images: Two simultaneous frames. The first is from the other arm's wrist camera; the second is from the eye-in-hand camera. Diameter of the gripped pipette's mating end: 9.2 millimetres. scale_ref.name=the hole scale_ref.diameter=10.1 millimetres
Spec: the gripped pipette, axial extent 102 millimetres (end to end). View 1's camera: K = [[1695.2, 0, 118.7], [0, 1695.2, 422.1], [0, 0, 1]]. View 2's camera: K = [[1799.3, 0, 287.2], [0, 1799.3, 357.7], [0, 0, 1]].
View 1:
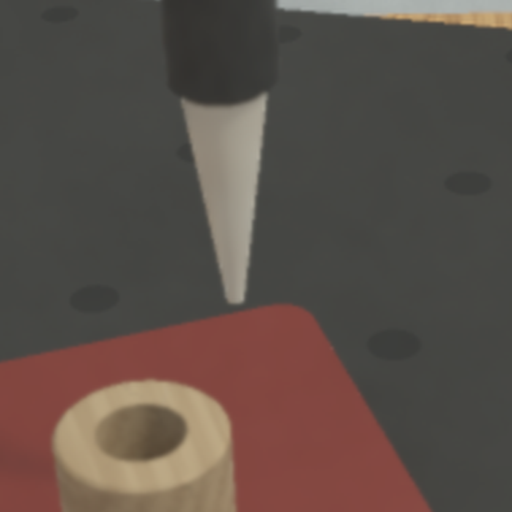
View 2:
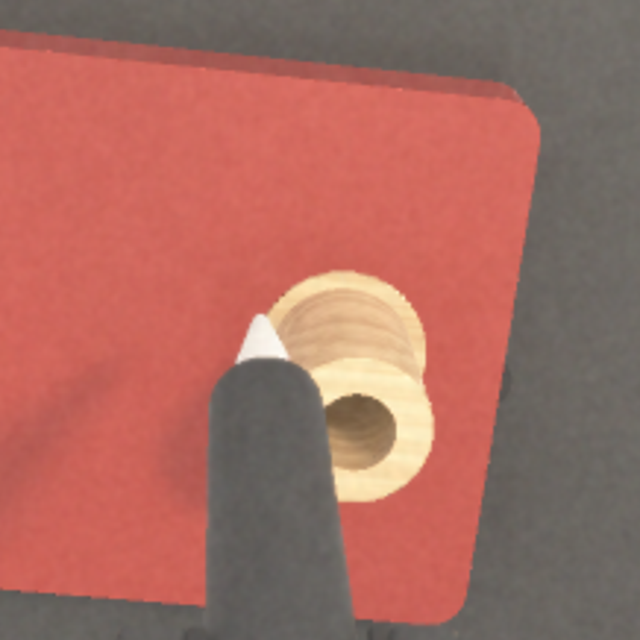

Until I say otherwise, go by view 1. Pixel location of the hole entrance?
(141, 432)
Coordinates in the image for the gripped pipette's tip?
(235, 299)
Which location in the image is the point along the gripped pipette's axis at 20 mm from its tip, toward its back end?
(226, 141)
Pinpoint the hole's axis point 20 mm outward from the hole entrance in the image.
(124, 275)
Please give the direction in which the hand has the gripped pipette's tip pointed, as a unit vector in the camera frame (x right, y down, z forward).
[0.09, 0.79, 0.61]
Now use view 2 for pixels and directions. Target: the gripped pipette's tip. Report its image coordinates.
(260, 321)
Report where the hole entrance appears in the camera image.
(355, 432)
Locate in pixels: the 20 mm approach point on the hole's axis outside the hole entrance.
(368, 501)
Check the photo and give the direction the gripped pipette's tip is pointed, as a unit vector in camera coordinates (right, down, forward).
[-0.03, -0.34, 0.94]
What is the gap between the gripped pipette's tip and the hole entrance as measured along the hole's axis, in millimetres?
5.2
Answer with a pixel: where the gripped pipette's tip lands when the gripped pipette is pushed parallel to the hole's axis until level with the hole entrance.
(259, 307)
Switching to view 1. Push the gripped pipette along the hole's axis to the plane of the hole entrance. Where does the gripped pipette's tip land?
(237, 336)
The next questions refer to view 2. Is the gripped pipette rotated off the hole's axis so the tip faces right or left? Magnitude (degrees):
0.0°
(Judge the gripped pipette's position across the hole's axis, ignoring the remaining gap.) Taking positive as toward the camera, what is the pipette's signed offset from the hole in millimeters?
+17.5 mm
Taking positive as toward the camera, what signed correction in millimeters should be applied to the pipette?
-17.5 mm
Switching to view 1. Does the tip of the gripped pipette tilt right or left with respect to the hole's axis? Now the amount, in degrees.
0.0°
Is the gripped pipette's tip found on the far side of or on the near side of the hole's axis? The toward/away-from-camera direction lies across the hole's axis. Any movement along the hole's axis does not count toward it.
far side
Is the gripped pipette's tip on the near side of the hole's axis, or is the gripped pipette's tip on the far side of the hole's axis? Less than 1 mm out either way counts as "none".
far side
